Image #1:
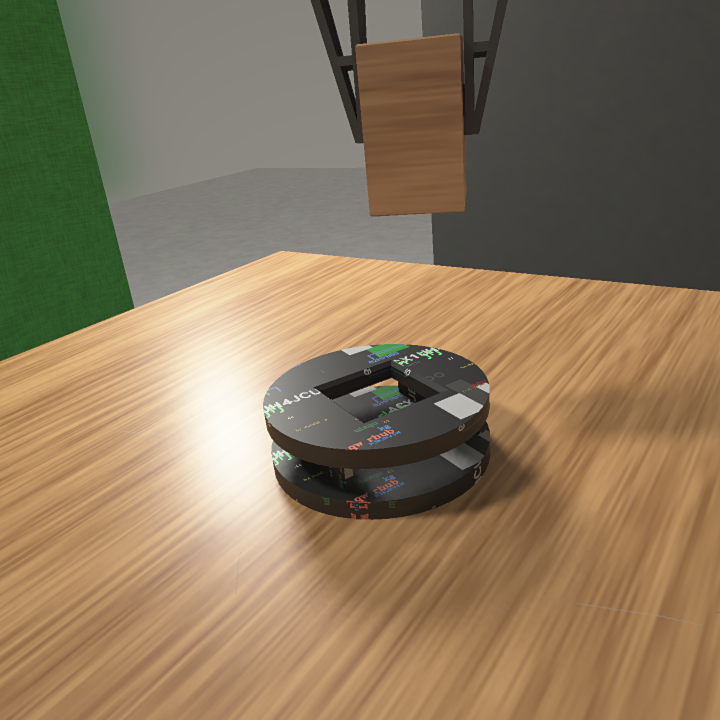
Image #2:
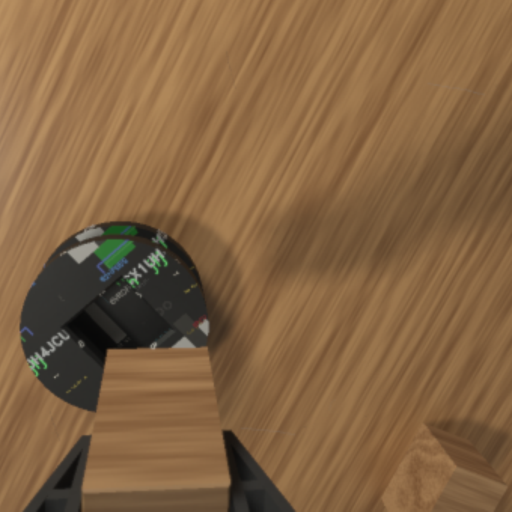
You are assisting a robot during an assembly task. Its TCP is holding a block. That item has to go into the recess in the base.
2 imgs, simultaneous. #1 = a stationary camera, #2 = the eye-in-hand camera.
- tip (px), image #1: (420, 204)
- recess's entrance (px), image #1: (378, 388)
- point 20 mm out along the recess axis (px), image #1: (374, 338)
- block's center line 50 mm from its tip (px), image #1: (411, 41)
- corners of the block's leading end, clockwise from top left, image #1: (384, 198), (465, 193), (462, 211), (371, 216)
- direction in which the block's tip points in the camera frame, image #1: [0.09, 0.90, 0.42]
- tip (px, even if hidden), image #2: (157, 392)
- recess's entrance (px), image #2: (118, 329)
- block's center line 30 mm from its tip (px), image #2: (157, 471)
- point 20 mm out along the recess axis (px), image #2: (114, 355)
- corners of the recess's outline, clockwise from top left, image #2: (65, 327), (121, 279), (170, 331), (115, 377)
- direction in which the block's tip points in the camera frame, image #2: [-0.07, -0.16, 0.98]
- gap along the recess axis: 63.2 mm
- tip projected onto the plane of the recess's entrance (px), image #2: (159, 299)
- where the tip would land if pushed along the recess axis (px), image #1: (429, 371)
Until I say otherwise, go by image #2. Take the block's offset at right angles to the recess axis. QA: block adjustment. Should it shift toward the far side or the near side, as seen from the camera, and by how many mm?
Far side, 15.3 mm
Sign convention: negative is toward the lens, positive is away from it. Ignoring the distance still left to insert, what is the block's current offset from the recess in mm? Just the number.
-15.3
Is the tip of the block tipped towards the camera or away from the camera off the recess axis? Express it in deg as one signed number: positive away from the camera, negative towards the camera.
-1
